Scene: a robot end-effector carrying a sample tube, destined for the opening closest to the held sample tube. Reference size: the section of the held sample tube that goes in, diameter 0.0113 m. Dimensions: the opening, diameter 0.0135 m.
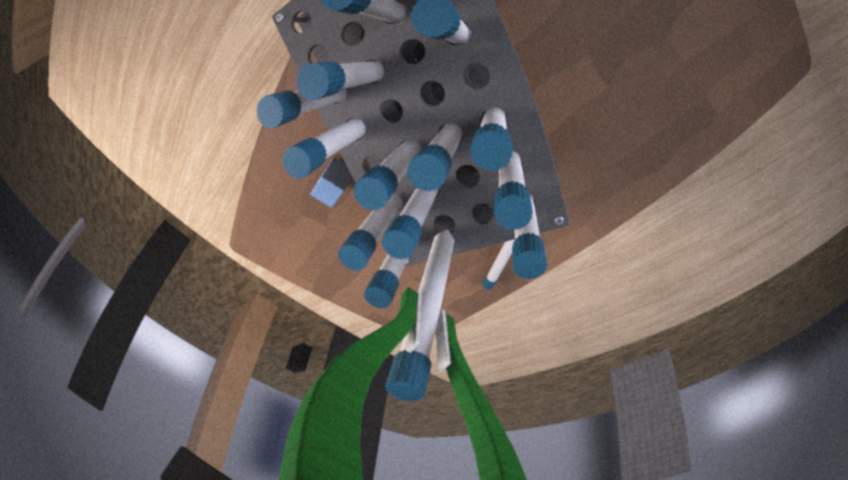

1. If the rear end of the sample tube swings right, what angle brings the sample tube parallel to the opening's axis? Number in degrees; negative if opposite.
-2

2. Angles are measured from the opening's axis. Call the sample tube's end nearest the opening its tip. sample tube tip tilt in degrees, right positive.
-2

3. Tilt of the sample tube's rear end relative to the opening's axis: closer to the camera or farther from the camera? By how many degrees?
1 degree farther

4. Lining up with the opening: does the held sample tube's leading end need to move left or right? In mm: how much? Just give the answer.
2 mm left

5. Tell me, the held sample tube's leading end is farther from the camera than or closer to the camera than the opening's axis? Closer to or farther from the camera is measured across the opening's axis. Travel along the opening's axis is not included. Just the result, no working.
farther

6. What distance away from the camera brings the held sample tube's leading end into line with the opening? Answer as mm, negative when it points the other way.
-3

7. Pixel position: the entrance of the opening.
(444, 225)

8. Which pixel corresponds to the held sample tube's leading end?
(446, 231)

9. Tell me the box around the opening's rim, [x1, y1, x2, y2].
[432, 214, 455, 234]

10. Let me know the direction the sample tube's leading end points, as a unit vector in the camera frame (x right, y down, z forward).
[0.18, -0.56, 0.81]

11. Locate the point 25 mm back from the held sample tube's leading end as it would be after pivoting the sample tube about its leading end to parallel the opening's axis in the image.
(438, 255)

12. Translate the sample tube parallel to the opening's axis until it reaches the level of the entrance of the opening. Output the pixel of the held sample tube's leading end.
(446, 229)
